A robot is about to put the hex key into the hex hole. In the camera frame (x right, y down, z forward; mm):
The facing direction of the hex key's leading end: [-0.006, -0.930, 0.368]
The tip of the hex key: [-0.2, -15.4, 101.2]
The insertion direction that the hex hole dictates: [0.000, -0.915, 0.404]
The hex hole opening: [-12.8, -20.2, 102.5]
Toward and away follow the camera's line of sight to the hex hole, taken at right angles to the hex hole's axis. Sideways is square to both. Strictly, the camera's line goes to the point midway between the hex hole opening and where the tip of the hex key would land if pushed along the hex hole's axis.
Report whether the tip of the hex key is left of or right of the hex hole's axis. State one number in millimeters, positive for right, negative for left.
12.6
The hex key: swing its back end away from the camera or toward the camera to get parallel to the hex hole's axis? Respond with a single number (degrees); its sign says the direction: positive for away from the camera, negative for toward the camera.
-2
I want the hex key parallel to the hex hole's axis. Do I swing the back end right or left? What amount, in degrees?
1° left
